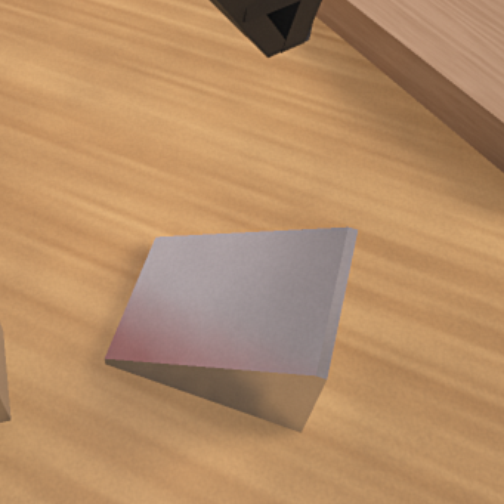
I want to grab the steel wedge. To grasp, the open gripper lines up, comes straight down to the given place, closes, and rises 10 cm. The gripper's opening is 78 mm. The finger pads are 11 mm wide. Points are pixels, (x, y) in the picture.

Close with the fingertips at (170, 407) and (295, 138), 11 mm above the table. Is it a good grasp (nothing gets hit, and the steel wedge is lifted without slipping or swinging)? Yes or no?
Yes
